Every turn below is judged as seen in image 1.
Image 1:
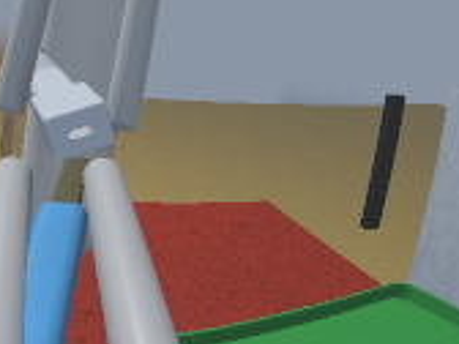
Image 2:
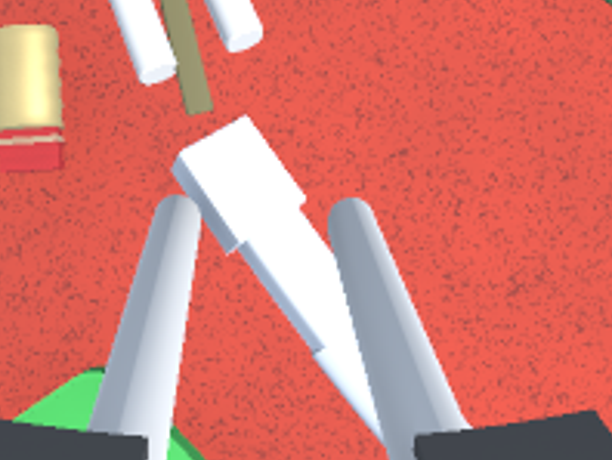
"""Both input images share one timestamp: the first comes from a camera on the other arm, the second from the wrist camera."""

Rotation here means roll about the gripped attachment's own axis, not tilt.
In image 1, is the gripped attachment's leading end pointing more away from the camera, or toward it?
toward
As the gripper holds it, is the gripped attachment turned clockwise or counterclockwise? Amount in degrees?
counterclockwise, 15.9°
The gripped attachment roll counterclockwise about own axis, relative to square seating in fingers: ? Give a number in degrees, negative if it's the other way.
15.9
